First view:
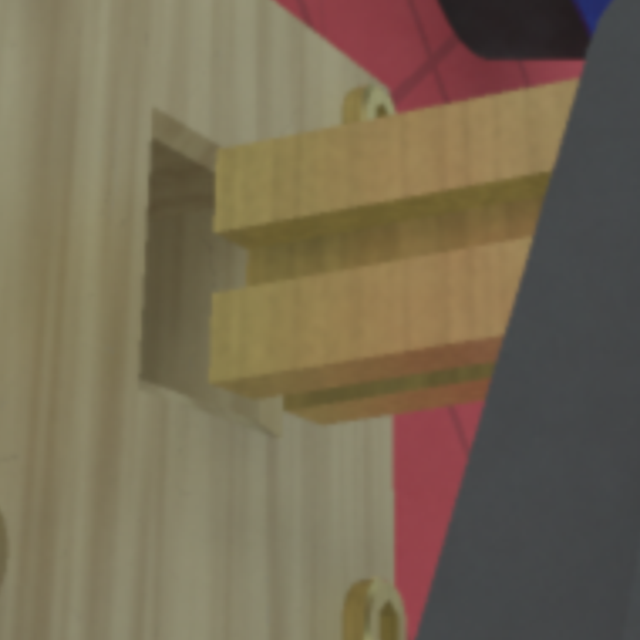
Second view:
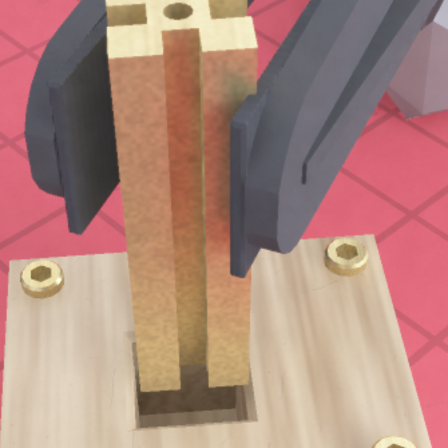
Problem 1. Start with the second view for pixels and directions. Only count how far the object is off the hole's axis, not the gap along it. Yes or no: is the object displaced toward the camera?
No
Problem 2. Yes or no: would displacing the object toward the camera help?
Yes
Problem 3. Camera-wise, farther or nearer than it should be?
Farther
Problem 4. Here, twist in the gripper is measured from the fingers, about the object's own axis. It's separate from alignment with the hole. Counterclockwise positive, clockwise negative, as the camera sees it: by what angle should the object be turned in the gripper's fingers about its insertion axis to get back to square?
-27.0°
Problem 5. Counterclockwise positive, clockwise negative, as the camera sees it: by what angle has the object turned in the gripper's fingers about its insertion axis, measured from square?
27.0°
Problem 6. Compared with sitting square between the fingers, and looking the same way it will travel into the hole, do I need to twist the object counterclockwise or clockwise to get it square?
clockwise
